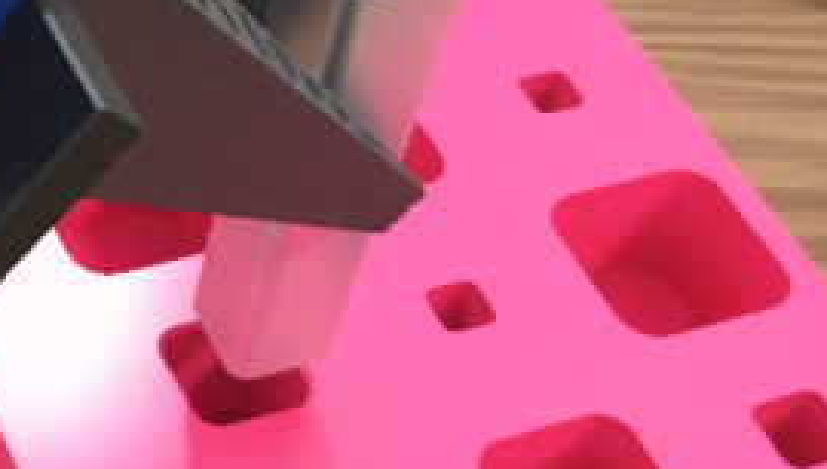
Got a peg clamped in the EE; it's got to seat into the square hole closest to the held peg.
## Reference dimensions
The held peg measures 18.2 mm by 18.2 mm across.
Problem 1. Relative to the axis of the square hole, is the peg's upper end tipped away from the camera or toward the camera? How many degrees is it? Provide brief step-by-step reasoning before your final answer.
Tip at (262, 325)
50 mm back along its center line: (337, 80)
If it were straight, that would be at (327, 68)
The difference has a component of 9.2 px toward the camera
At about 5.07 px/mm, that's 9.2 / 5.07 = 1.8 mm
Its upper end leans asin(1.8 / 50) = 2° that way, so its tip points away from the camera
Answer: toward, 2°
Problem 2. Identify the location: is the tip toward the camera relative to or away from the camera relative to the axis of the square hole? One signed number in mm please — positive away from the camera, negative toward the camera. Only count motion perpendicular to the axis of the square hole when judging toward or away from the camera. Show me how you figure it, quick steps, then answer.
Tip at (262, 325), square hole at (237, 365)
Gap along the axis ≈ 9.5 mm
Pushed straight in, it lands at (252, 365)
Its miss has a component of 3.7 px away from the camera
Scale that way ≈ 4.75 px/mm
Offset = 3.7 / 4.75 = 0.8 mm
Answer: 0.8
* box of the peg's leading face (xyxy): [185, 268, 339, 383]
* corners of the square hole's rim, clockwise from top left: (155, 335), (266, 306), (320, 396), (206, 427)
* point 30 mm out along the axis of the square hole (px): (270, 229)
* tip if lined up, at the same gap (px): (247, 325)
